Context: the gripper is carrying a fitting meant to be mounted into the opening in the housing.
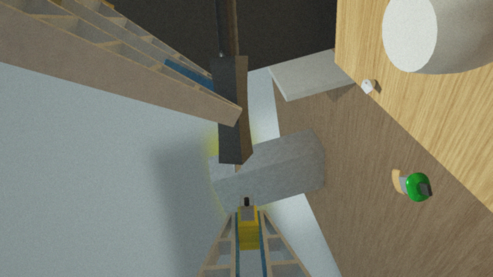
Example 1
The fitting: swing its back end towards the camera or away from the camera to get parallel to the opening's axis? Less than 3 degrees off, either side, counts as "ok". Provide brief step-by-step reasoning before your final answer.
If it were straight, the fitting would be seen about 59° from end-on
It's seen about 67° from end-on
Its back end leans 67 - 59 = 8° away from the camera, so its tip points towards the camera
Answer: towards
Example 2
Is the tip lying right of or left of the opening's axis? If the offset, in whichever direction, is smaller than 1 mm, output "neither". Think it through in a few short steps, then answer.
Tip at x=237, y=169, opening at x=246, y=201
Gap along the axis ≈ 16.7 mm
Pushed straight in, it lands at x=240, y=201
Its miss has a component of 6.7 px left
Scale that way ≈ 2.22 px/mm
Offset = 6.7 / 2.22 = 3.0 mm
Answer: left
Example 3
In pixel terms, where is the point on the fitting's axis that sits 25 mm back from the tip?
x=233, y=111
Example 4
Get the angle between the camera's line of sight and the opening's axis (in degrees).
52
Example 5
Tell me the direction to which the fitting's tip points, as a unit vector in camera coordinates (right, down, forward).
[0.06, 0.96, 0.29]
